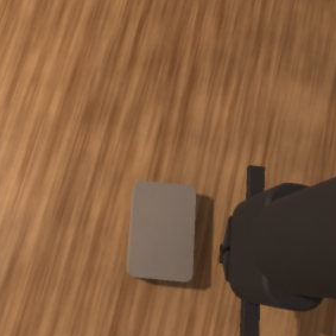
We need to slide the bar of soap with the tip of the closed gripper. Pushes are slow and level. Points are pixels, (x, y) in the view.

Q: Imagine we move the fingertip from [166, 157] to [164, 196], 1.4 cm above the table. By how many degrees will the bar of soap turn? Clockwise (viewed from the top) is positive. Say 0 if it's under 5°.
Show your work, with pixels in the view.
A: In the view, it goes mostly down.
The center of mass is at [160, 231].
The push's line passes through the center of mass.
Pushing down, through the center of mass, slides it with almost no turn.
Answer: 0
